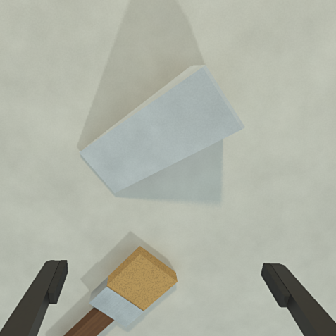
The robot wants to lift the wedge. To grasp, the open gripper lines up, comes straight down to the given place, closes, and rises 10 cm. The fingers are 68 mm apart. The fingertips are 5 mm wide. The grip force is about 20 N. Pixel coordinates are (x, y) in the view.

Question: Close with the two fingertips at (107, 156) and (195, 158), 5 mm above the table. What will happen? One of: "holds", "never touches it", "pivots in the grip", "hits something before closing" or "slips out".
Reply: hits something before closing
